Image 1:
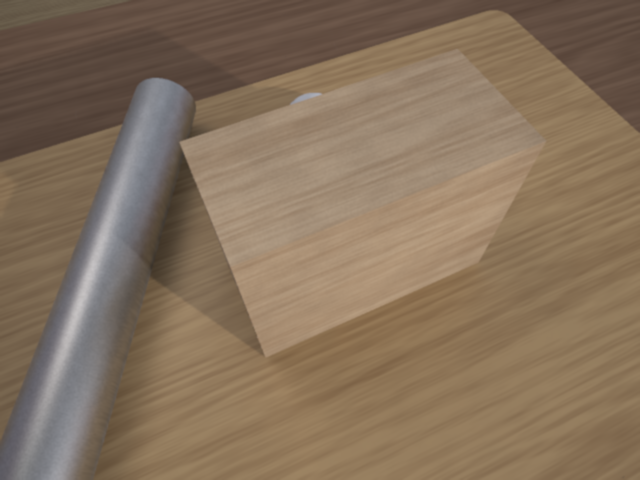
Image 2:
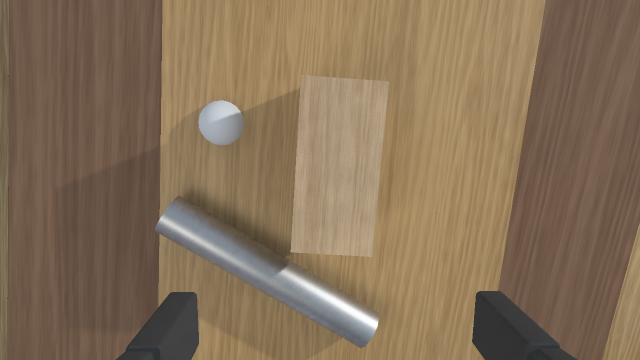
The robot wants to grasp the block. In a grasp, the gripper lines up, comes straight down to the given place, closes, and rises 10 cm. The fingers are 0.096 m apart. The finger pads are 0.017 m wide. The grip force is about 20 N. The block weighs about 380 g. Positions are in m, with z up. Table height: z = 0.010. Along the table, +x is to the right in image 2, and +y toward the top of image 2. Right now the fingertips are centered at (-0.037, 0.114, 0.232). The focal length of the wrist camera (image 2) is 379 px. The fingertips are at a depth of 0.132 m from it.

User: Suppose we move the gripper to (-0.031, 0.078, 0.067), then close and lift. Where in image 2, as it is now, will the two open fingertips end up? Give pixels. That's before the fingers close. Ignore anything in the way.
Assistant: (269, 252) and (390, 252)

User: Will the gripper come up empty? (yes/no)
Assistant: yes

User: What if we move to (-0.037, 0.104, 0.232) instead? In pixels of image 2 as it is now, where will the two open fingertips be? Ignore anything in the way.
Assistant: (200, 345) and (471, 343)

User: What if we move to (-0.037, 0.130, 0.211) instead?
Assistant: (212, 254) and (452, 254)
